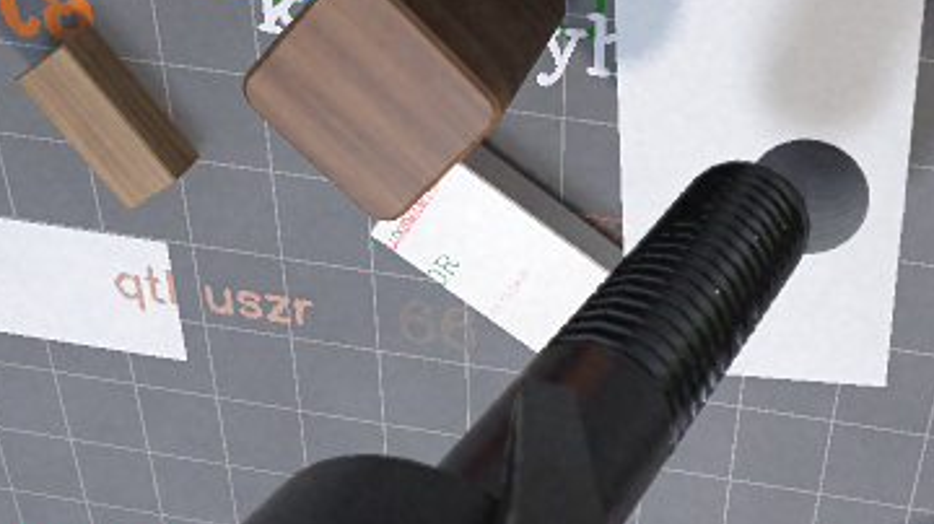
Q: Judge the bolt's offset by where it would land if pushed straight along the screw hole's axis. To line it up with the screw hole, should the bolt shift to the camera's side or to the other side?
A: the other side
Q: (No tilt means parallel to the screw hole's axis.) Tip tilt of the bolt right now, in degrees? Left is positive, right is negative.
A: -12°
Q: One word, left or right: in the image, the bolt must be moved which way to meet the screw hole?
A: right
